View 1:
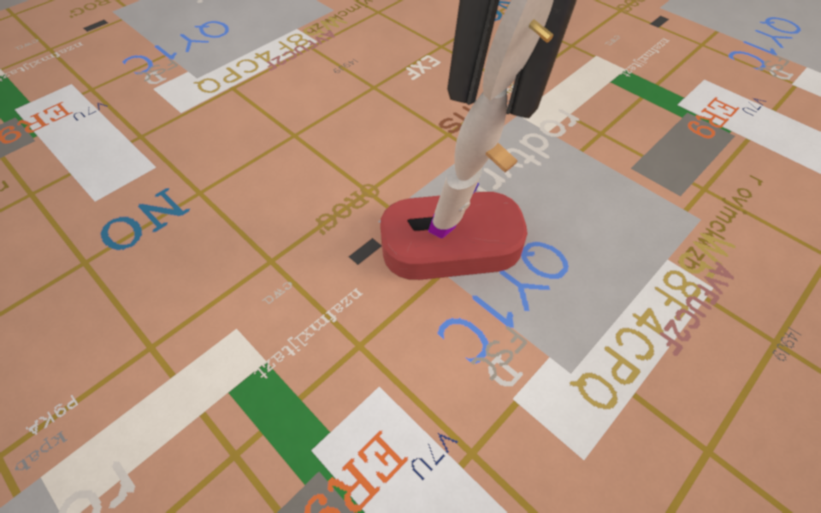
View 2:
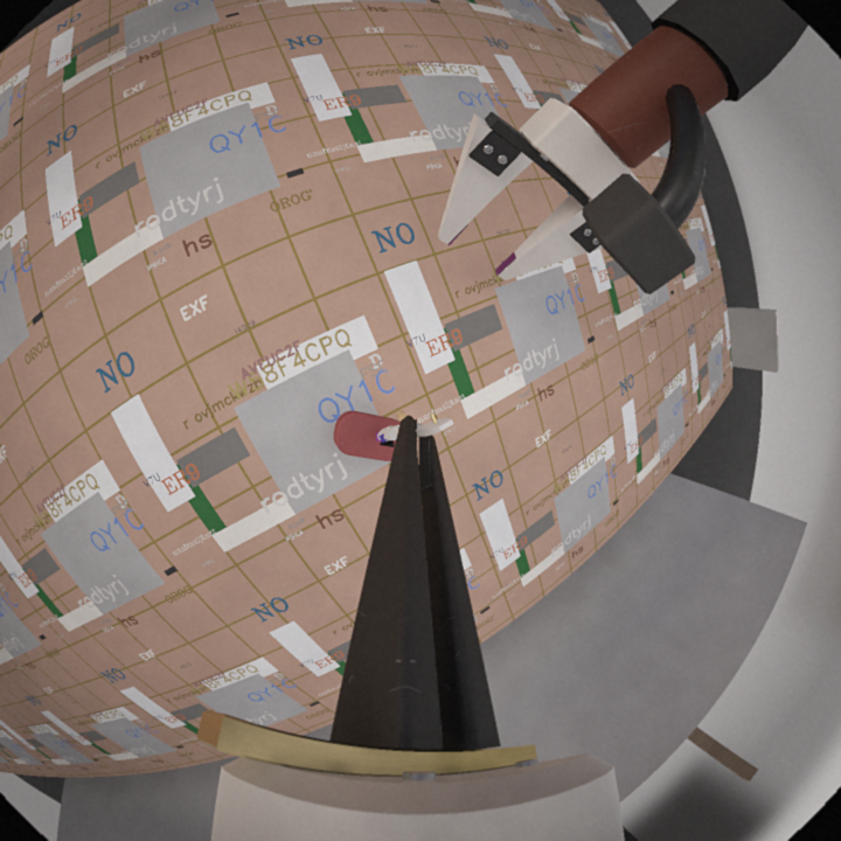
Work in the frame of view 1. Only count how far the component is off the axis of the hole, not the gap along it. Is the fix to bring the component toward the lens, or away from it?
Away from the lens, 3.2 mm.
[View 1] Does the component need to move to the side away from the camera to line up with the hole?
Yes
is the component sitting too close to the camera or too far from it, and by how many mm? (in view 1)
too close to the camera, 3.2 mm
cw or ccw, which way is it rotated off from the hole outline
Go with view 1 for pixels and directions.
ccw
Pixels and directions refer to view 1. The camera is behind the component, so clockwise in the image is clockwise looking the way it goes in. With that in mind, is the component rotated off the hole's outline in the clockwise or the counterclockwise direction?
It's rotated off in the counterclockwise direction.
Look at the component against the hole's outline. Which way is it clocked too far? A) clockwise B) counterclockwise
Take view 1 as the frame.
B
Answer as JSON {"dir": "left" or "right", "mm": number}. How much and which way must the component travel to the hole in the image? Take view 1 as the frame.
{"dir": "left", "mm": 6.2}
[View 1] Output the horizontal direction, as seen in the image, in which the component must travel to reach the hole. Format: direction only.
left
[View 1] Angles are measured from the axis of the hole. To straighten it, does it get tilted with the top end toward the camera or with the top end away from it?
Top away
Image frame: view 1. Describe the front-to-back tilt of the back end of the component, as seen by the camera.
Leaning toward the camera
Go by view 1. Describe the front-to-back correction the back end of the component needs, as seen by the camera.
Leaning away from the camera
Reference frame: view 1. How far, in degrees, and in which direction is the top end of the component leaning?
7° to the right
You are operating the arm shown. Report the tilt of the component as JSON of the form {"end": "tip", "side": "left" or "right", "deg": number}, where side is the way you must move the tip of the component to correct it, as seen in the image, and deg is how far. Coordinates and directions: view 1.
{"end": "tip", "side": "right", "deg": 7}
